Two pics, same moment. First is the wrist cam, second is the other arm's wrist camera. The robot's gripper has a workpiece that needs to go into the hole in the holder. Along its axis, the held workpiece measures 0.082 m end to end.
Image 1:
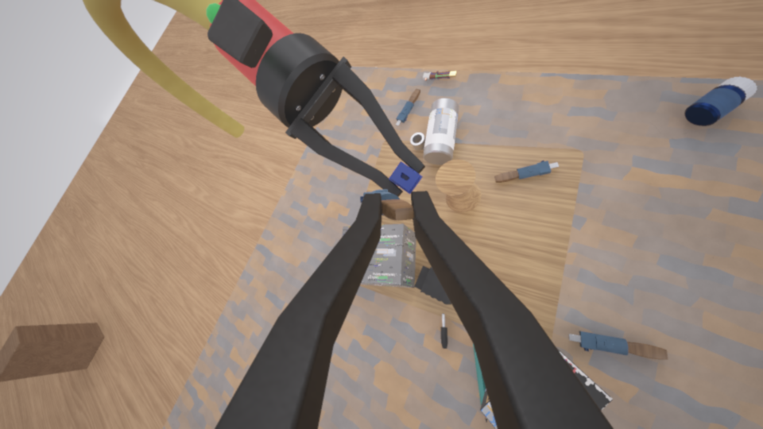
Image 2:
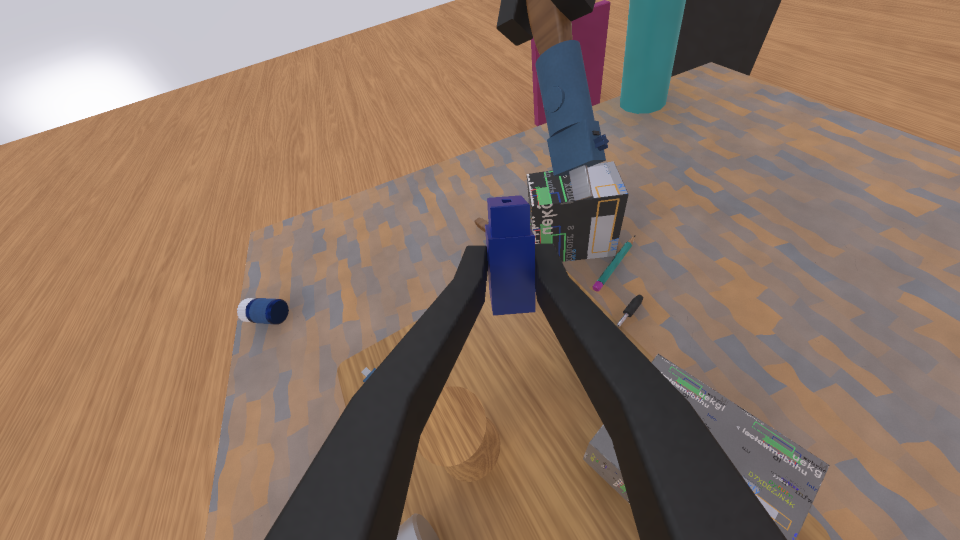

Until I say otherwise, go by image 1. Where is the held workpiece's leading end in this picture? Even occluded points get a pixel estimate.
(371, 195)
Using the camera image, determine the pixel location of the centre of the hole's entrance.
(404, 176)
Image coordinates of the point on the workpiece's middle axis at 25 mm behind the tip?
(378, 199)
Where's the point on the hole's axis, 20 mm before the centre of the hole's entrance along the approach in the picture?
(403, 175)
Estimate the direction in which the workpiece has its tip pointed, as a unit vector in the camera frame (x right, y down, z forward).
[-0.23, -0.17, 0.96]
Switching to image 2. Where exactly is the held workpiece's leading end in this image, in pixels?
(584, 198)
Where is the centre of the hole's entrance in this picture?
(507, 200)
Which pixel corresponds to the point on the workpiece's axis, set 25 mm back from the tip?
(571, 127)
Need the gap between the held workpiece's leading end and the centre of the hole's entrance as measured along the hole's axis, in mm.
1.2
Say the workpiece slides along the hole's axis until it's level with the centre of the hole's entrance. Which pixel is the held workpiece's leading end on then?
(584, 201)
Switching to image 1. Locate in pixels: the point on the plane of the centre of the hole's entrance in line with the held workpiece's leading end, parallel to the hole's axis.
(372, 195)
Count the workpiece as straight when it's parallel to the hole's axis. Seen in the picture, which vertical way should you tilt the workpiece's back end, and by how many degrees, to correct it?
Up, 5°
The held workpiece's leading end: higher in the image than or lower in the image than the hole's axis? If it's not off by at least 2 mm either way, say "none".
lower
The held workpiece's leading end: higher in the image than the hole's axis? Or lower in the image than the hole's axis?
lower
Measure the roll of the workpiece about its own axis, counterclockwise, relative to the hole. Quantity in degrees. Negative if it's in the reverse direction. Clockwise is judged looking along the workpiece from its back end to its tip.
+38
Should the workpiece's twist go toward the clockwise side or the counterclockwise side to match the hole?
clockwise
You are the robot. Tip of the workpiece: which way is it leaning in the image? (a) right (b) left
b
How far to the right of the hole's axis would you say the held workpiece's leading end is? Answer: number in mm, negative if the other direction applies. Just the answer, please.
-25.2
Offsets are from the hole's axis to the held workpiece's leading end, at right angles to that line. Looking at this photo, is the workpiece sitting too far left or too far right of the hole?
It's sitting too far left.
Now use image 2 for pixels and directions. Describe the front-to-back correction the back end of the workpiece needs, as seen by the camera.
Leaning toward the camera
